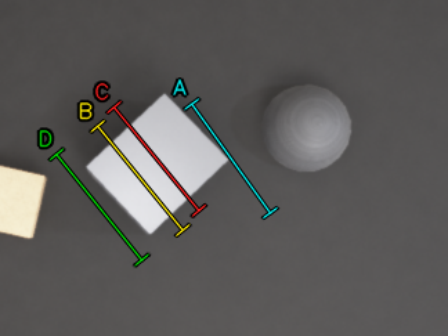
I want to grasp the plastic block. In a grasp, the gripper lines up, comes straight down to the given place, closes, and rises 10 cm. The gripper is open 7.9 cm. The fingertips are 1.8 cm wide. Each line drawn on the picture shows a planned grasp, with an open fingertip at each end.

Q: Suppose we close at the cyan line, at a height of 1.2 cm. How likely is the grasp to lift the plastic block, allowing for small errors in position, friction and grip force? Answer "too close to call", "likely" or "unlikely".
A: unlikely
